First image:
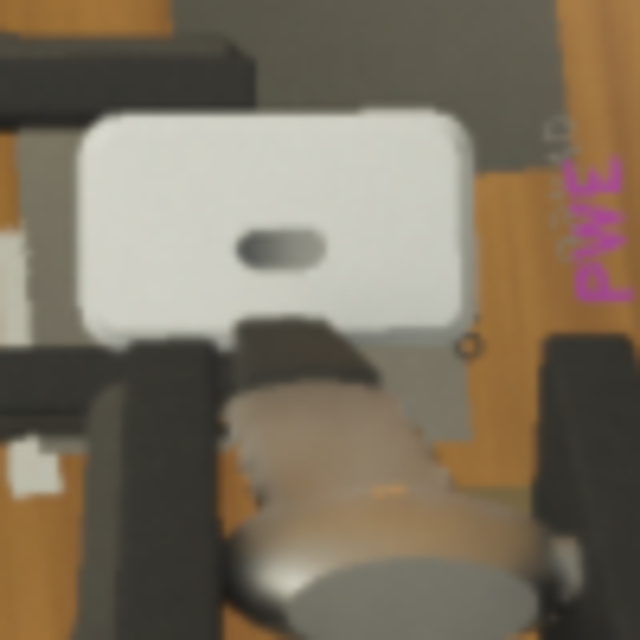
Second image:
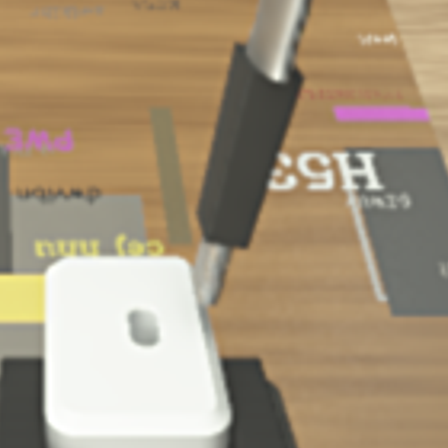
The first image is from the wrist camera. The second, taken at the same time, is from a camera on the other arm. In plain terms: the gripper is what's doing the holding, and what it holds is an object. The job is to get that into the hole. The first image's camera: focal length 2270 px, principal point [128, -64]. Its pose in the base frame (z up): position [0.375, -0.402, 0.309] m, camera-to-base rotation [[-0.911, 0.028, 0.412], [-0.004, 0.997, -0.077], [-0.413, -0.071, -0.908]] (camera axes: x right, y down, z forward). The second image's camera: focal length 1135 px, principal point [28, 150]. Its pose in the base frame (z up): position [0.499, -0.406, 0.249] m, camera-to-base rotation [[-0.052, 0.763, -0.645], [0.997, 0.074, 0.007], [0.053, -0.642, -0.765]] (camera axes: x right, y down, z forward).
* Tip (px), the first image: [272, 329]
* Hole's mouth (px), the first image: [282, 249]
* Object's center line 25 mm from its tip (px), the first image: [313, 411]
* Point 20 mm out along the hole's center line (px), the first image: [292, 244]
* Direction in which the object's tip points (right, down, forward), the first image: [-0.04, -0.03, 1.00]
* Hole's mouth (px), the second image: [144, 325]
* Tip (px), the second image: [204, 291]
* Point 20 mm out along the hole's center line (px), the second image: [152, 157]
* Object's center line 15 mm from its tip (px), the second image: [241, 159]
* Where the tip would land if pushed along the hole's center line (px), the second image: [201, 331]
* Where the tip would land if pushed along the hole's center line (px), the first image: [270, 328]
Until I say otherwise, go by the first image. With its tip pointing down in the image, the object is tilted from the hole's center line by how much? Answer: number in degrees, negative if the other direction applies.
-11
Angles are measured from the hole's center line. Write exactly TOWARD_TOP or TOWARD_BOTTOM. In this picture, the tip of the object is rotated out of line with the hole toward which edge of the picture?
TOWARD_TOP
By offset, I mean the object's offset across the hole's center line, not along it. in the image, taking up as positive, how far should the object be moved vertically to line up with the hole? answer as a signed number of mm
+6 mm
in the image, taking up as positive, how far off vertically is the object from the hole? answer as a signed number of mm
-6 mm
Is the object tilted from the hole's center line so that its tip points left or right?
Left
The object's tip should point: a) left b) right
b
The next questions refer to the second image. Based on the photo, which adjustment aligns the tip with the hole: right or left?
Left
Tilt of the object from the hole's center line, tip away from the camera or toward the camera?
Toward
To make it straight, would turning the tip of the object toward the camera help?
No
